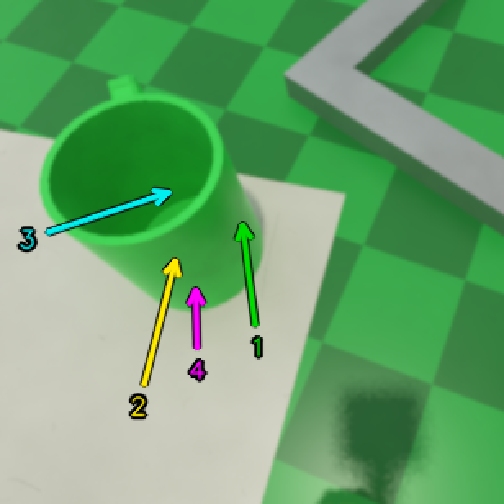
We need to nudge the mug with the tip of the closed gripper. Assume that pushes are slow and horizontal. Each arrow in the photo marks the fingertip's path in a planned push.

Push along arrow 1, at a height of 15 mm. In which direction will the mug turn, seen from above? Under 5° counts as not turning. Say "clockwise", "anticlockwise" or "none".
anticlockwise

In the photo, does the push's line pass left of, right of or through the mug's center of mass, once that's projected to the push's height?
Right of it

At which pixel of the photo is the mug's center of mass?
[173, 209]

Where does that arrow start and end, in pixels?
From [255, 324] to [242, 225]
